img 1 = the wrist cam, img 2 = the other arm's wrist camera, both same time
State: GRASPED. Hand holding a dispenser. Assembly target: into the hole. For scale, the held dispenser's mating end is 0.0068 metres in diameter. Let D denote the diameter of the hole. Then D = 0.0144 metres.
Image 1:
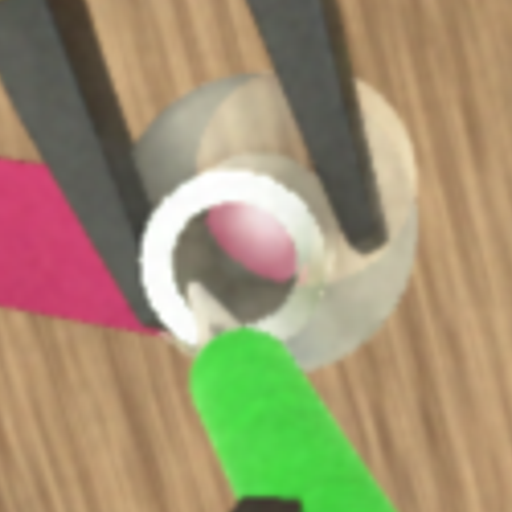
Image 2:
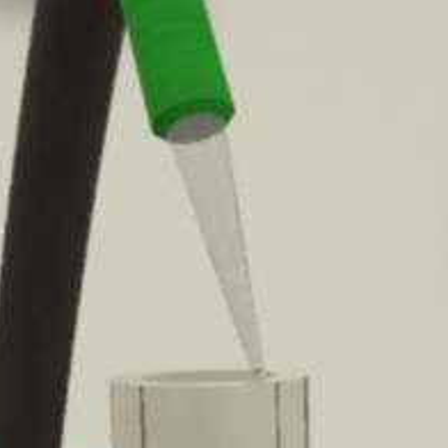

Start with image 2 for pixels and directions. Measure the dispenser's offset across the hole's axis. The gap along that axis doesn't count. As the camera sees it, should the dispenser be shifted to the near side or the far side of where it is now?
the near side
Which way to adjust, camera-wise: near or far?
Near.
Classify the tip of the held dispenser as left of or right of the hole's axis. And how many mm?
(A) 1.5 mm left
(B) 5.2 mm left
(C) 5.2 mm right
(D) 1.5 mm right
C
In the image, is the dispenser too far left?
No
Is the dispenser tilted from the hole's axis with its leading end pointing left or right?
Right
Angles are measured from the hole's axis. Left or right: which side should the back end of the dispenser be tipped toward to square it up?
Right
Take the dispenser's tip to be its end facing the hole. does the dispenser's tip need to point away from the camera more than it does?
yes
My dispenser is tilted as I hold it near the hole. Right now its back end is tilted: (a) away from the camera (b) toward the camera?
a
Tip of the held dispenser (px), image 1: (194, 288)
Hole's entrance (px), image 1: (233, 264)
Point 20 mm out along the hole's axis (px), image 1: (209, 294)
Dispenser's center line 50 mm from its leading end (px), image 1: (289, 463)
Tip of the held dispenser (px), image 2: (258, 370)
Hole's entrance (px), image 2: (208, 376)
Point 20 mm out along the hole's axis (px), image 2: (203, 184)
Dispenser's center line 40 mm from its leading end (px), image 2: (174, 47)
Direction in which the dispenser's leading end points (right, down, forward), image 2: [0.24, 0.95, -0.20]
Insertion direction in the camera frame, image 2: [0.03, 1.00, 0.03]
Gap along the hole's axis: 0.4 mm
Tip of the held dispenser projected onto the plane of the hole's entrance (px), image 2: (258, 374)
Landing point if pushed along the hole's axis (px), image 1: (194, 287)
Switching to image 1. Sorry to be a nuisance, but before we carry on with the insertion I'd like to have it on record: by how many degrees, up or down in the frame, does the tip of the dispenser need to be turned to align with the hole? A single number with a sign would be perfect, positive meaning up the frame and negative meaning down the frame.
-7°
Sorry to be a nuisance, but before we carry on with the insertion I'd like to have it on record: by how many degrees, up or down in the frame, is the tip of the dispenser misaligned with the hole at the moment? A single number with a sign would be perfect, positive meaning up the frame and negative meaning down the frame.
+7°
